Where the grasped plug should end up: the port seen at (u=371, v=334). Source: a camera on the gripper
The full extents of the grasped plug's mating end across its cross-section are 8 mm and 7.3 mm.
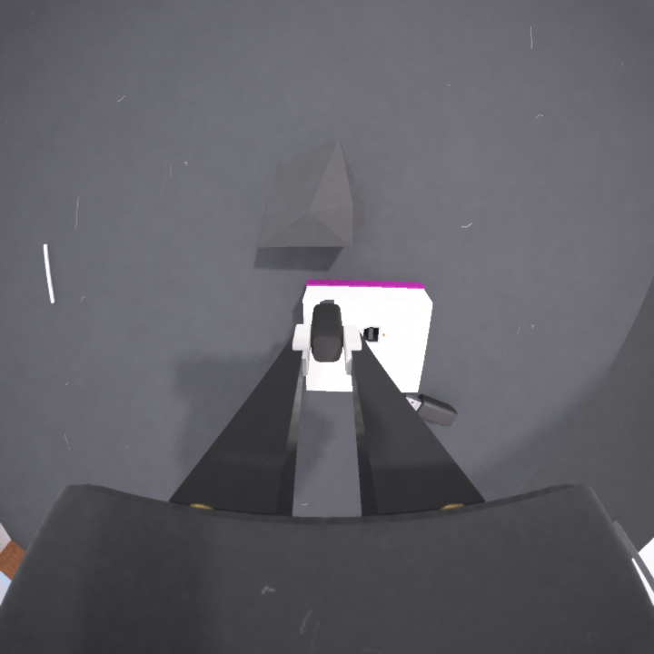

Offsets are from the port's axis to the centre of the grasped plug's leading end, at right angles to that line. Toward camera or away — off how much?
19 mm toward the camera.

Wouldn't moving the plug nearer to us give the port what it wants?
No

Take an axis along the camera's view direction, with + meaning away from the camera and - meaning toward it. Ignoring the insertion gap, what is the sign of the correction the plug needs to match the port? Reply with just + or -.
+

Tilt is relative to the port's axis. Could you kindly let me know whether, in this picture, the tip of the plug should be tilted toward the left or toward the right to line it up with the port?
The tip should be tilted toward the right.

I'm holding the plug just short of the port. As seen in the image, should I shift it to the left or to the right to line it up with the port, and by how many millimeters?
To the right, 22 mm

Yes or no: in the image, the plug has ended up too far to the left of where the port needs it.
Yes

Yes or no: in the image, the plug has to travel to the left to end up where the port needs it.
No
